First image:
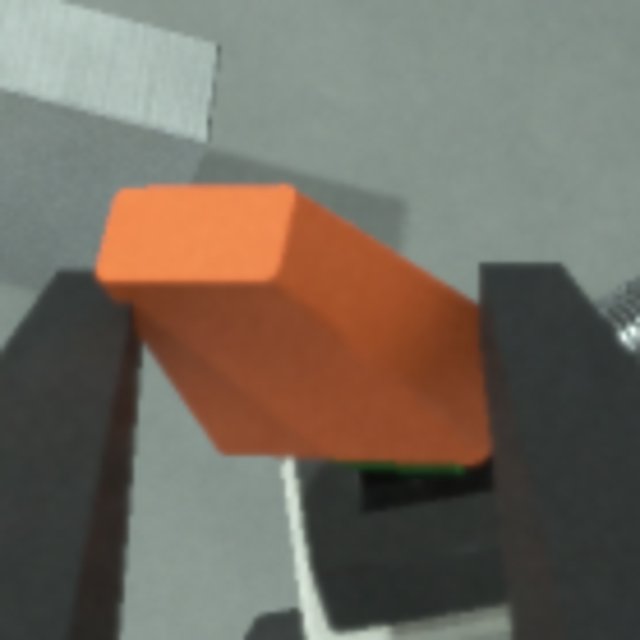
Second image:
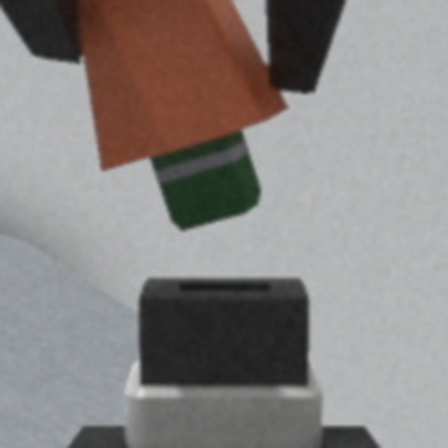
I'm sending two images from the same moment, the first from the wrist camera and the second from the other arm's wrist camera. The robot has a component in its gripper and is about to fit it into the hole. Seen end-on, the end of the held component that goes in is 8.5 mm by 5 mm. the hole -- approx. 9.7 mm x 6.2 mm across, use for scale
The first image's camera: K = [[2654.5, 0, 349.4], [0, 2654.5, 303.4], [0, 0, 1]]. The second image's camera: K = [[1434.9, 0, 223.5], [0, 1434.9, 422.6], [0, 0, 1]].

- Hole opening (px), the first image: [427, 459]
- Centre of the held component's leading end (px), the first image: [416, 439]
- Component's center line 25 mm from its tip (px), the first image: [232, 269]
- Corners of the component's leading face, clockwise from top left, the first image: [371, 406], [474, 409], [462, 473], [357, 469]
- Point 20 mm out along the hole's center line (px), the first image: [394, 303]
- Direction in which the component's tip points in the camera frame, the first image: [0.42, 0.41, 0.81]
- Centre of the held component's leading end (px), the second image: [220, 218]
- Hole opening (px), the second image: [223, 286]
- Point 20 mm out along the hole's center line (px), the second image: [223, 91]
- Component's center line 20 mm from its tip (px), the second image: [156, 25]
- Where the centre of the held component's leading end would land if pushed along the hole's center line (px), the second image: [220, 290]
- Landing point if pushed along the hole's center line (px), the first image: [427, 493]
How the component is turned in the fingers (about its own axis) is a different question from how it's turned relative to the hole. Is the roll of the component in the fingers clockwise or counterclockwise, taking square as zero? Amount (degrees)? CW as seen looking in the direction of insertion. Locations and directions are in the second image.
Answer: Clockwise, 13.9°
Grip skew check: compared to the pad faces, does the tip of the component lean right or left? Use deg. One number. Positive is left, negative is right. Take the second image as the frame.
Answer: -25.3
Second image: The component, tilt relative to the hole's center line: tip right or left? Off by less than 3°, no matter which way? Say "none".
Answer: Right
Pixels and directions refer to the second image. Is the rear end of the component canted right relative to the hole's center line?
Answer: No
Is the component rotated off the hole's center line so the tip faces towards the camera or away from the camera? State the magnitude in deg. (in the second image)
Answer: Away, 1.0°
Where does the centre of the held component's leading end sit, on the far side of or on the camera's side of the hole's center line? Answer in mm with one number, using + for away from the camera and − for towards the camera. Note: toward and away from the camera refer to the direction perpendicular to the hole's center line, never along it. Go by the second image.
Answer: -2
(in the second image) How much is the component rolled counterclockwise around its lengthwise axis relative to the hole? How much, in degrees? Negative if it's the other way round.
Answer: -21.4
